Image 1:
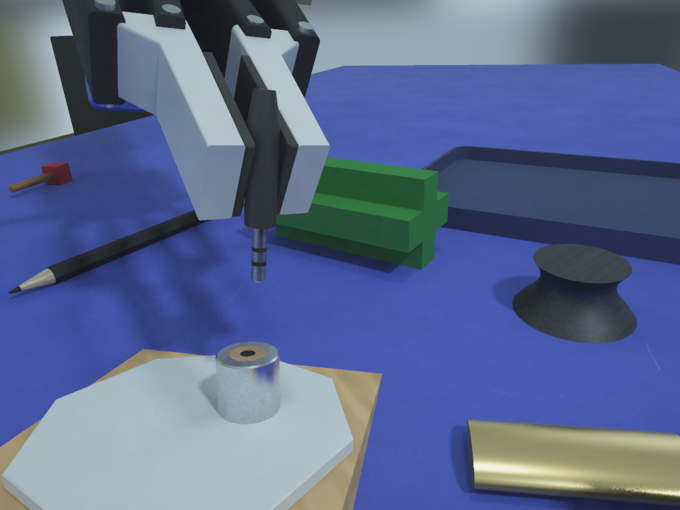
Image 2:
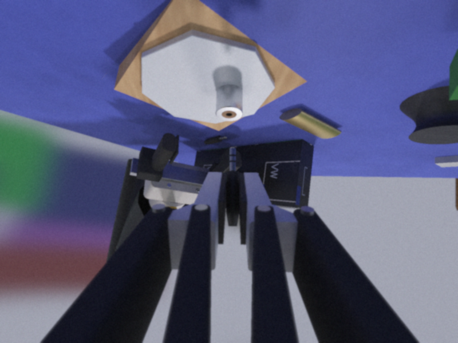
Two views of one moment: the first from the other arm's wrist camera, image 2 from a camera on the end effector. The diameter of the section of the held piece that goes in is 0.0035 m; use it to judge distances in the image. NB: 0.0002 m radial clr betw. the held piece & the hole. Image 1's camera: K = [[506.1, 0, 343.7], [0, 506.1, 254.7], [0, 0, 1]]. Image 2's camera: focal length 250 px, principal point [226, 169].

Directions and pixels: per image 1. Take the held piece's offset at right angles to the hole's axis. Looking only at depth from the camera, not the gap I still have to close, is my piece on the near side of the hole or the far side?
It's on the near side.
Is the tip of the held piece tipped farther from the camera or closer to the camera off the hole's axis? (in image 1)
farther
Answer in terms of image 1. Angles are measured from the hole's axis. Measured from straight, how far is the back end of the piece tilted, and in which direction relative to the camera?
7°, toward the camera
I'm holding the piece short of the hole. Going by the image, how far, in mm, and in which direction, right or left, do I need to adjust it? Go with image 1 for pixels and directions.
3.1 mm, left
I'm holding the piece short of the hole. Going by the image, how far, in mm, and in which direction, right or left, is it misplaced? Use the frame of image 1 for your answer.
3.1 mm, right
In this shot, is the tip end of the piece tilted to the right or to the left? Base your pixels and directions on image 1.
It's tilted to the left.
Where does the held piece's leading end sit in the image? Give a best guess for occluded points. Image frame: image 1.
[258, 280]
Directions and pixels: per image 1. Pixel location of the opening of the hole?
[247, 353]
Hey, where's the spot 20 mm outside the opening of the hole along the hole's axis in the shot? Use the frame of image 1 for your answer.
[244, 277]
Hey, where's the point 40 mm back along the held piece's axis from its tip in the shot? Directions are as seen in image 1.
[264, 107]
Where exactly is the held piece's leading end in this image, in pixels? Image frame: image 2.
[232, 147]
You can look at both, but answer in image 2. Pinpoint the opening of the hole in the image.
[229, 114]
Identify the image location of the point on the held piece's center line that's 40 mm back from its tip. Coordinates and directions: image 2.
[232, 219]
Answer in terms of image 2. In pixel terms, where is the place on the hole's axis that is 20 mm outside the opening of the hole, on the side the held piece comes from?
[228, 145]
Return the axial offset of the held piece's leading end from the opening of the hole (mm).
19.7 mm
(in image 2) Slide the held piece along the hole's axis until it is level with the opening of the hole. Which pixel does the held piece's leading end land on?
[232, 117]
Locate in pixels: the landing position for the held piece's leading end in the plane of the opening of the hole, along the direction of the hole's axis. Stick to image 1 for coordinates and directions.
[260, 356]
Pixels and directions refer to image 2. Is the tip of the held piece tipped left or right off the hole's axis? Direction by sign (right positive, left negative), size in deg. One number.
-1
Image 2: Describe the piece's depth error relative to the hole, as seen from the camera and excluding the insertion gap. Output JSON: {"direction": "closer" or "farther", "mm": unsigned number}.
{"direction": "farther", "mm": 3.2}
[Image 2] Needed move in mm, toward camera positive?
3.2 mm
